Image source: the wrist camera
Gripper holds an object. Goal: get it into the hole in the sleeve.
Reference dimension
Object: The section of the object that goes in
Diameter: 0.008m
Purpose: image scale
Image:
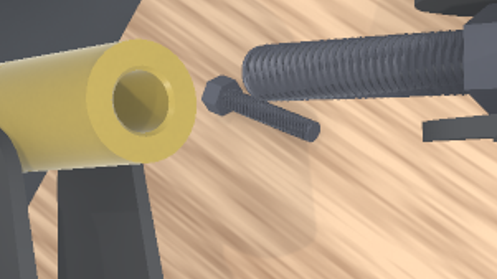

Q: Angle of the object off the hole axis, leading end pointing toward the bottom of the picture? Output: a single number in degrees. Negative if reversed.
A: -3

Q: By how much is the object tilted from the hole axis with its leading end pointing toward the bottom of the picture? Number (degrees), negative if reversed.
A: -3

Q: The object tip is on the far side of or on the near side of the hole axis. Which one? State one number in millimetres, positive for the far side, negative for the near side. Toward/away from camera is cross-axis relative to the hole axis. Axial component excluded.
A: 3

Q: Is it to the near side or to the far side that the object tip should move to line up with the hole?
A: Near side

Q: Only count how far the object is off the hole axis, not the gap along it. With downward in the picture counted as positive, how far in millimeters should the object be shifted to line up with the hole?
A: +2 mm

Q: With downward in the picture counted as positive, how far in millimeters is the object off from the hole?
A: -2 mm

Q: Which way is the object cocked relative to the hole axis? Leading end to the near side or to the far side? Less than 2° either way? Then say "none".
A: none

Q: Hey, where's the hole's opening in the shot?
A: (144, 101)

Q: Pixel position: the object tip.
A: (262, 73)

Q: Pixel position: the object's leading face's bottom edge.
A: (265, 100)

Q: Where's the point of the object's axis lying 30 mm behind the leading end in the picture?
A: (434, 63)

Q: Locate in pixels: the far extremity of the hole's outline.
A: (170, 97)

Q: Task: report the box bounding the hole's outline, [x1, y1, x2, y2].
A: [115, 69, 171, 132]

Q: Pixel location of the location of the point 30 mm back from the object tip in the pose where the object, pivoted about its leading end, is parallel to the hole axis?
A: (434, 49)

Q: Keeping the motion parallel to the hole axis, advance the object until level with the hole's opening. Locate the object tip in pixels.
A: (159, 87)
